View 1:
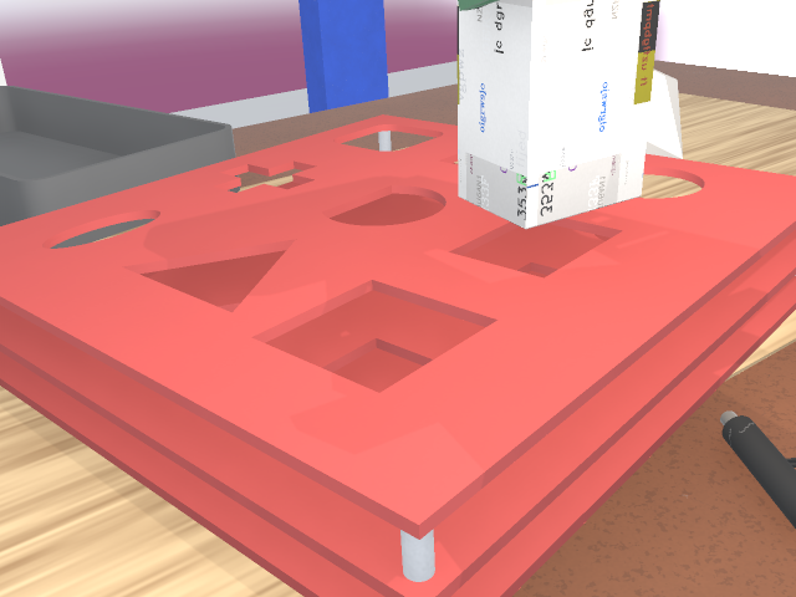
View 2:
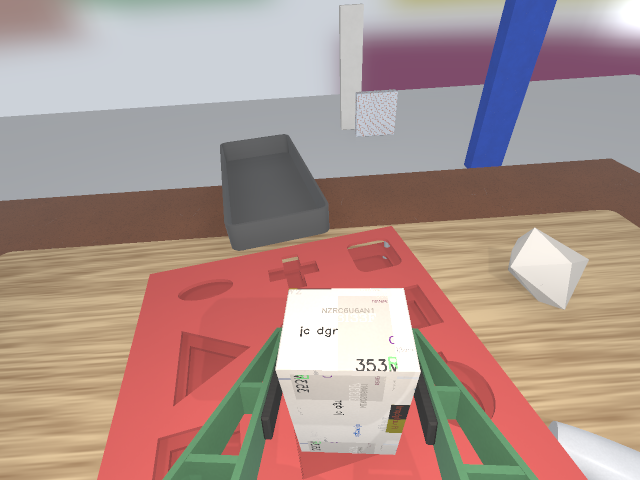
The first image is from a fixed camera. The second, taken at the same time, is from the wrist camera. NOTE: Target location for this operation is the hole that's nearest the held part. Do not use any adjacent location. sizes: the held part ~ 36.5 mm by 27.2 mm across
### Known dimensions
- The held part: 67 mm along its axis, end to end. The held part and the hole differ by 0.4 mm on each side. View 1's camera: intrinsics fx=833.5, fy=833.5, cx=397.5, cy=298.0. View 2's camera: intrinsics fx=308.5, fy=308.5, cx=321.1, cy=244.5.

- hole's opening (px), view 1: x=537, y=241
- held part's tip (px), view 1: x=548, y=197
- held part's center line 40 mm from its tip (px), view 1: x=555, y=33
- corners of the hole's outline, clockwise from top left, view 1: x=448, y=252, x=532, y=211, x=623, y=230, x=543, y=278
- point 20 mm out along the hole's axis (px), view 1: x=538, y=164
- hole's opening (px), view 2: x=337, y=429
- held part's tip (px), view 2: x=347, y=416
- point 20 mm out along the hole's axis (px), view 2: x=336, y=409
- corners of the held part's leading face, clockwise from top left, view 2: x=307, y=383, x=387, y=385, x=395, y=455, x=301, y=451
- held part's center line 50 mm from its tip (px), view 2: x=346, y=354
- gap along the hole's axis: 10.4 mm
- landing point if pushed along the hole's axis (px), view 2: x=347, y=426
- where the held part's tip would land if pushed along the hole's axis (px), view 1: x=547, y=235
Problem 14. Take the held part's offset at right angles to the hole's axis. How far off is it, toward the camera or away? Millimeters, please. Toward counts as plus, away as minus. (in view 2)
-1.3 mm
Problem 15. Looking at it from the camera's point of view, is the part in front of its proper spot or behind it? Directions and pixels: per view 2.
behind
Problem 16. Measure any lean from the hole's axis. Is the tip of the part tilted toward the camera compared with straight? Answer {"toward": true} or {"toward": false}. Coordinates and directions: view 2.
{"toward": false}
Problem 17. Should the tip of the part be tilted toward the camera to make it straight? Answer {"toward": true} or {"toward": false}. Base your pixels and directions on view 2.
{"toward": true}
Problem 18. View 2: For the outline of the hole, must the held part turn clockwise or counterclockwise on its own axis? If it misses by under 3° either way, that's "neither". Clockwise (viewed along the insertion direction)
counterclockwise
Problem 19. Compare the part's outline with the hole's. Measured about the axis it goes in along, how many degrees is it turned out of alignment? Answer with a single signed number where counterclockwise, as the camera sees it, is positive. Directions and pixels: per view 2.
-17.4 degrees
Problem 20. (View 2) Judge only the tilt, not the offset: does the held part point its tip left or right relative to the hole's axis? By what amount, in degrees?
right, 0.5°
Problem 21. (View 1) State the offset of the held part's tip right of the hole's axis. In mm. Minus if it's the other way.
2.5
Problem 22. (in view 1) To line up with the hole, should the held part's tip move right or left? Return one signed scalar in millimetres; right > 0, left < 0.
-2.5
